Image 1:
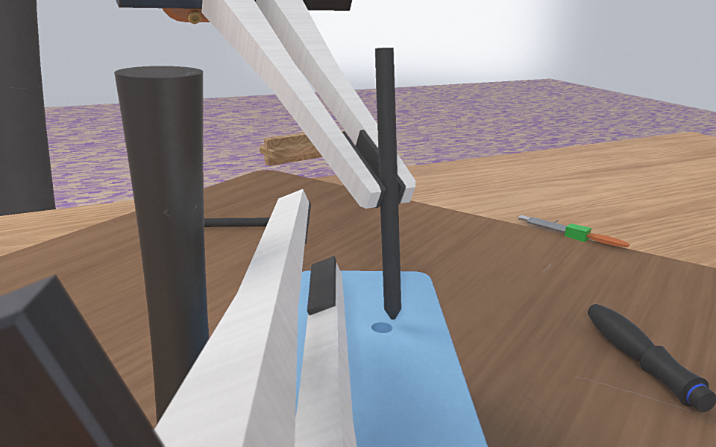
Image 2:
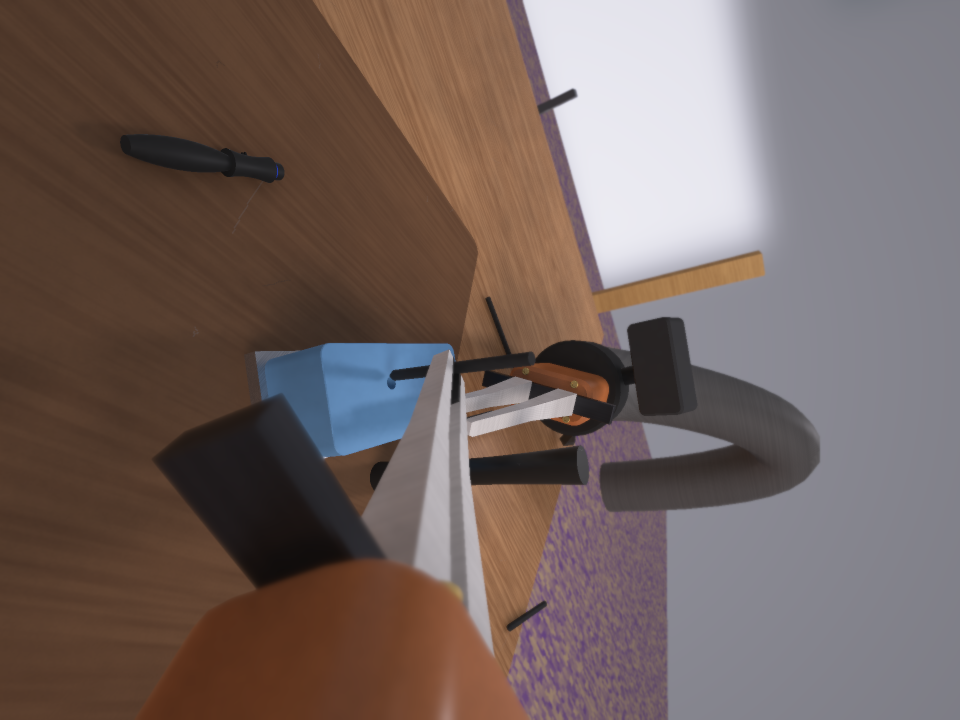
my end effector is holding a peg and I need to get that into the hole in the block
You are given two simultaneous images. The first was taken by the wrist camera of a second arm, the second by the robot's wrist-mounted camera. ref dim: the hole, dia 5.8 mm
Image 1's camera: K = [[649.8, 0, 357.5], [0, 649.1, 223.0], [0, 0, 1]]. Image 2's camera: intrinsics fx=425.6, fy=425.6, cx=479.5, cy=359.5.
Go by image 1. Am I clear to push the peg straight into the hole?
No. Tilt the peg's back end 5° right and 8° to the near side, pivoting on its tip. Move the peg 2.9 mm left and 2.1 mm to the near side. Then push it straight in.
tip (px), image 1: (393, 318)
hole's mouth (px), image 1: (382, 327)
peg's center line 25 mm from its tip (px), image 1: (390, 229)
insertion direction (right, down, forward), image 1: [-0.03, 0.93, 0.36]
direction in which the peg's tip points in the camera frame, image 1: [0.04, 0.98, 0.21]
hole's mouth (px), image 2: (391, 383)
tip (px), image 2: (390, 375)
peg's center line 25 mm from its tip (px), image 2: (431, 370)
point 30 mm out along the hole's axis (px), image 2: (447, 372)
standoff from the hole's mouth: 1.7 mm
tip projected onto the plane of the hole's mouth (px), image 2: (387, 376)
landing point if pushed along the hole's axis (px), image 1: (392, 324)
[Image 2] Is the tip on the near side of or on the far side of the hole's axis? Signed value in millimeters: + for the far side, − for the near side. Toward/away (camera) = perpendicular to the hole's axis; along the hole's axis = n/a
-1.6
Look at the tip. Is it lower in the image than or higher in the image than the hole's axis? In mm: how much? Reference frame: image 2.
higher, 3.2 mm
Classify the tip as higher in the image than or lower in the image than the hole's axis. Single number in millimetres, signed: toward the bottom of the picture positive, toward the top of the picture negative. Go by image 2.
-3.2
